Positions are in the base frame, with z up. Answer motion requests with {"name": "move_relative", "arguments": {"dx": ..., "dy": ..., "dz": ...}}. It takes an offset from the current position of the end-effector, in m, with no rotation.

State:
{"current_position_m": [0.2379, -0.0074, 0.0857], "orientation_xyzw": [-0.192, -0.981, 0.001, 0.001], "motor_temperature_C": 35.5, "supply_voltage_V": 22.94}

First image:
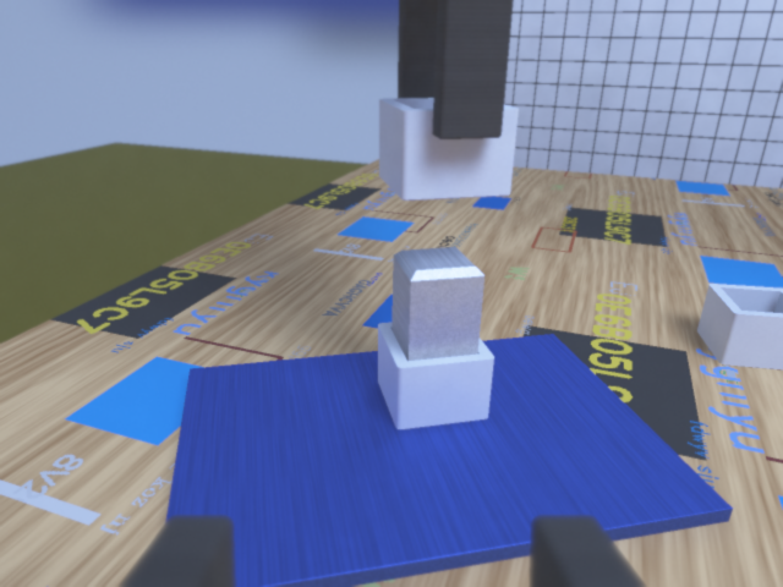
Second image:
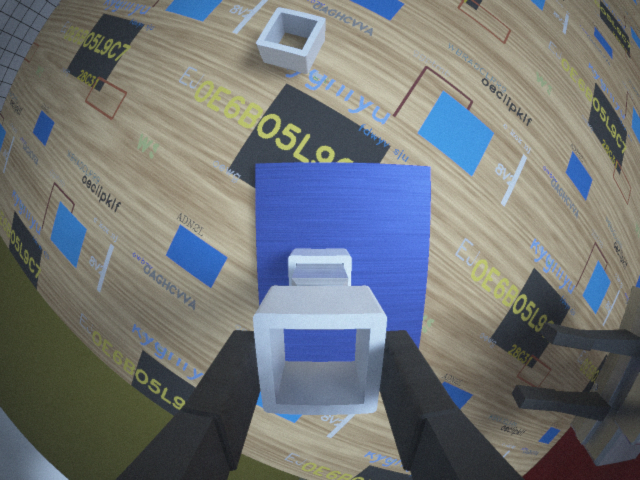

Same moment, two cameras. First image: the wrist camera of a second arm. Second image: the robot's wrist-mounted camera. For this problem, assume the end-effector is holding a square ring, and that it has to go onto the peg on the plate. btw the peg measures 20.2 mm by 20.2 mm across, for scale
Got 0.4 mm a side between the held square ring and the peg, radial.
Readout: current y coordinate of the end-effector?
-0.0074
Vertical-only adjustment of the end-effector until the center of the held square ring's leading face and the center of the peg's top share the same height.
{"name": "move_relative", "arguments": {"dx": 0.0000, "dy": 0.0000, "dz": -0.0202}}
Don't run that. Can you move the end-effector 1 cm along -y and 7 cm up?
{"name": "move_relative", "arguments": {"dx": 0.0000, "dy": -0.0100, "dz": 0.0700}}
